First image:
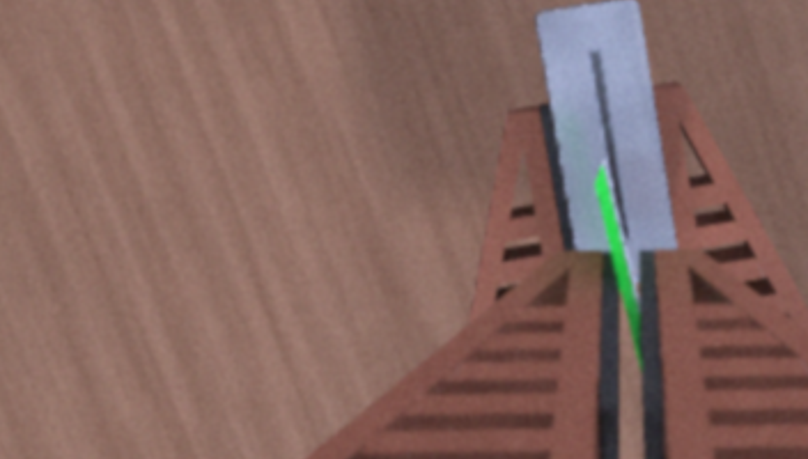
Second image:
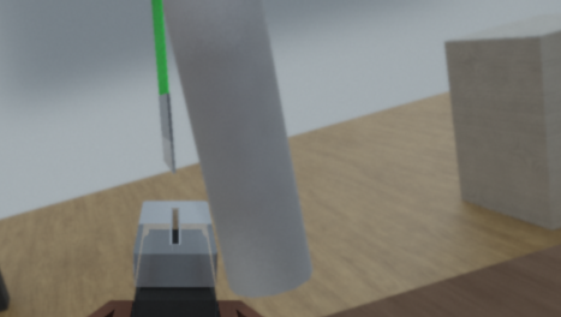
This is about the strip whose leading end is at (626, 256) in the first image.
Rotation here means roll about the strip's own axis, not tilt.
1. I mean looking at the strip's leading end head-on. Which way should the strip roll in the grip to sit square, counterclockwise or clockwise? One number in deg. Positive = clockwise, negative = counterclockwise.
-13
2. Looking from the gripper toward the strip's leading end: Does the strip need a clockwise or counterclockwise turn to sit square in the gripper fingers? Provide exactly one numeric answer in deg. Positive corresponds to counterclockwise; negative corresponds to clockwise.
-13
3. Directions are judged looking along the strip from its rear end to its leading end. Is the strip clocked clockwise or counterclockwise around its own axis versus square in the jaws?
Counterclockwise
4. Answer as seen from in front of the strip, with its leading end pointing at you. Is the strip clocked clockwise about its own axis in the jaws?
Yes
